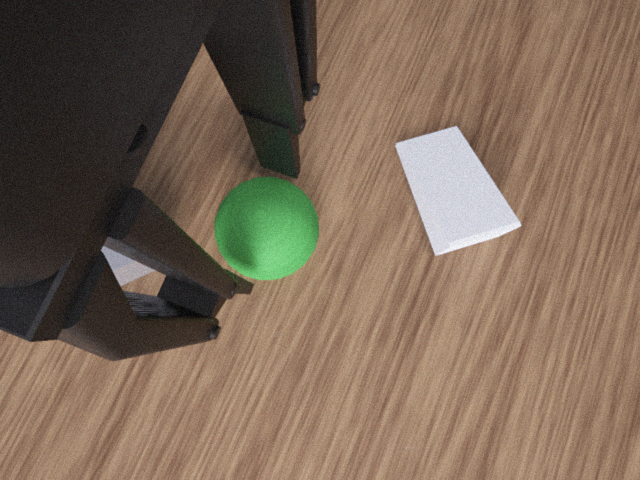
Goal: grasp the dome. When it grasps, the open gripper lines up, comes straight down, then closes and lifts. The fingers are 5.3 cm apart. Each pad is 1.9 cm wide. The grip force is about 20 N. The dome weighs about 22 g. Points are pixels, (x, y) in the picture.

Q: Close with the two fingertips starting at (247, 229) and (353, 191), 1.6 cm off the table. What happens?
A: A finger hits the dome on the way in.
